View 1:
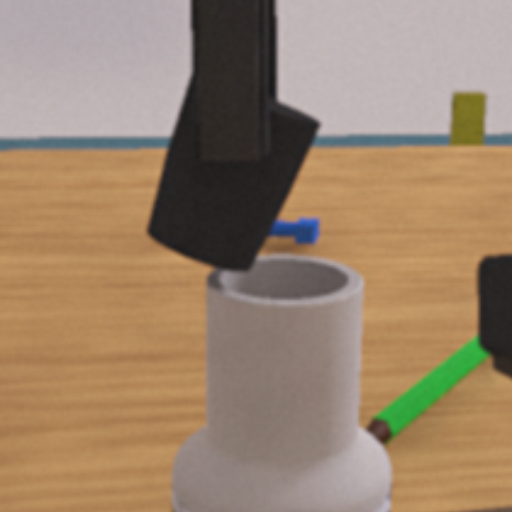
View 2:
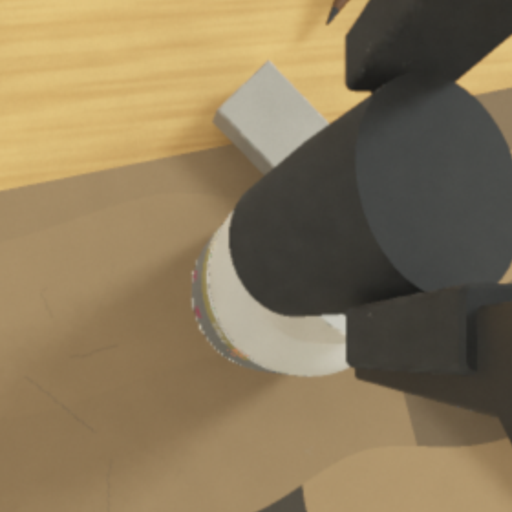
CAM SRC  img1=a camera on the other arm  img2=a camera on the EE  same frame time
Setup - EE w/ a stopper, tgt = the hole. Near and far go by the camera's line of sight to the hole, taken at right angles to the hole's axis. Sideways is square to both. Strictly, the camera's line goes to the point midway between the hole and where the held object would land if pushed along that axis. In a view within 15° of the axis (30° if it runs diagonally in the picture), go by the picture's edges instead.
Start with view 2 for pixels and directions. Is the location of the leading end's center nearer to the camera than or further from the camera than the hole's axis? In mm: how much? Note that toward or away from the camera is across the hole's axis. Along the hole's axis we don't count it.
Nearer, 17.6 mm

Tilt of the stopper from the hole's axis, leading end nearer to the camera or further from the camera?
Nearer

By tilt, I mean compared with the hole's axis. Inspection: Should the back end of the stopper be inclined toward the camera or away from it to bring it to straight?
The back end should be inclined 21° toward the camera.
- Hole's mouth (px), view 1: [284, 278]
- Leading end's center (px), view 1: [199, 248]
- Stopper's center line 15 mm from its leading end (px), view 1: [223, 186]
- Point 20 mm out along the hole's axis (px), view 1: [285, 191]
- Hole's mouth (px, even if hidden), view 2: [378, 248]
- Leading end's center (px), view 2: [289, 247]
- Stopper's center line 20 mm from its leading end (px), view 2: [365, 217]
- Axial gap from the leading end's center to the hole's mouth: 6.7 mm
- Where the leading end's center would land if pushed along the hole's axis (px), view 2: [280, 252]
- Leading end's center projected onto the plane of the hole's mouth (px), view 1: [199, 277]
